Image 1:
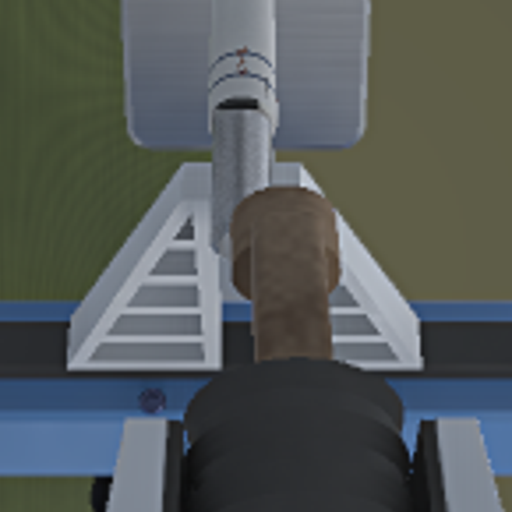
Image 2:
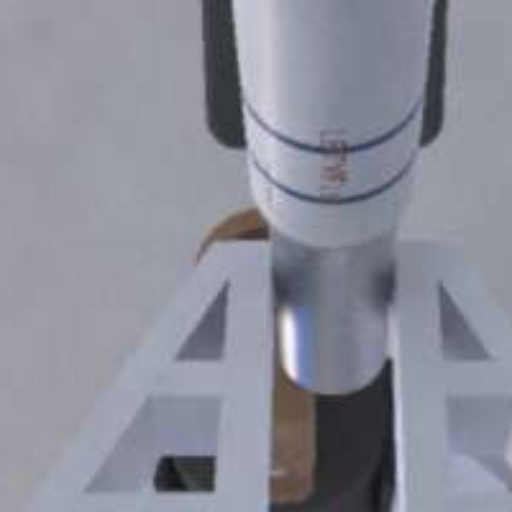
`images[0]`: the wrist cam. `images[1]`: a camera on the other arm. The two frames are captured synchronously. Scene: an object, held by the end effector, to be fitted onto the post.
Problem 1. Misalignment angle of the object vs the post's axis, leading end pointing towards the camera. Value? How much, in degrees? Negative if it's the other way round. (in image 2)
0
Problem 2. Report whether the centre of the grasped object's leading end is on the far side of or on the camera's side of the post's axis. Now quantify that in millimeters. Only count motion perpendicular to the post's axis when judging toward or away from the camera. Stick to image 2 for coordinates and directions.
Far side, 11 mm
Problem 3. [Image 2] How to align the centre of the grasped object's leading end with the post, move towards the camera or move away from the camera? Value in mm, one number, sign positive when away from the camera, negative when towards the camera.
-11
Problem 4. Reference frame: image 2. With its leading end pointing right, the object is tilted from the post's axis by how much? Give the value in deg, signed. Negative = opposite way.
1
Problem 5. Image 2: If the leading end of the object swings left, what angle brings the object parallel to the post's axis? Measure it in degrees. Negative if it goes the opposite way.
1
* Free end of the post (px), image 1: (240, 246)
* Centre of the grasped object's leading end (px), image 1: (283, 221)
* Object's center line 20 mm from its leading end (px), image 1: (290, 349)
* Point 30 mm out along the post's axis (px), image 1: (239, 435)
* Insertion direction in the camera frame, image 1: [0.00, -0.75, 0.66]
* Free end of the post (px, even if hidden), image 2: (333, 351)
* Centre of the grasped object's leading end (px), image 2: (270, 270)
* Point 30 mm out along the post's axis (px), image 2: (333, 483)
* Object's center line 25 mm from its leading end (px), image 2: (275, 389)
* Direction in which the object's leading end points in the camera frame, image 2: [0.02, -0.42, -0.91]
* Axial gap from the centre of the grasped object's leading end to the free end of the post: 5 mm
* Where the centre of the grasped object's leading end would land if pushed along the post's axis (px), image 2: (267, 239)
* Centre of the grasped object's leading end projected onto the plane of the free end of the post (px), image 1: (282, 192)
